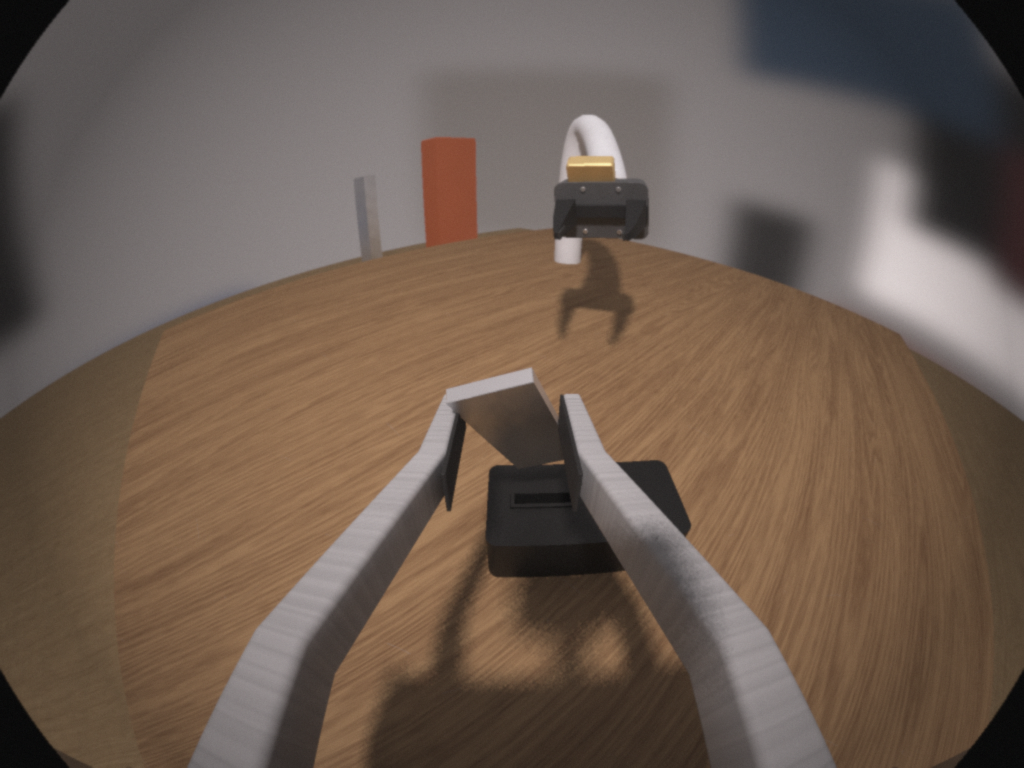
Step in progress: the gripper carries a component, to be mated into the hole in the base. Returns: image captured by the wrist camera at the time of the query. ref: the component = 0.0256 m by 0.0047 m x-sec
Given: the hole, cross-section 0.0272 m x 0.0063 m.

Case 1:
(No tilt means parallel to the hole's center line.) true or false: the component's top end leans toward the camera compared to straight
true
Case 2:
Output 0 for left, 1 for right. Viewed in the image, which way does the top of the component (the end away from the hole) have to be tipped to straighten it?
1
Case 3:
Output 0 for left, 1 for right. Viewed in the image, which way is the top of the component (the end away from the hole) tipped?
0
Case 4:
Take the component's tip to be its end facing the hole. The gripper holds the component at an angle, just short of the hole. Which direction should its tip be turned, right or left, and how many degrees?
Left, 15 degrees
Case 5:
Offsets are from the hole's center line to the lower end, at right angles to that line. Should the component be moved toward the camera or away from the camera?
toward the camera
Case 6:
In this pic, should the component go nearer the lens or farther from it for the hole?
Nearer
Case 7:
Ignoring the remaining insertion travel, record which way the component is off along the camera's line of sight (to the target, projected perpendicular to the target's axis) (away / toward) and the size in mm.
Away, 2 mm
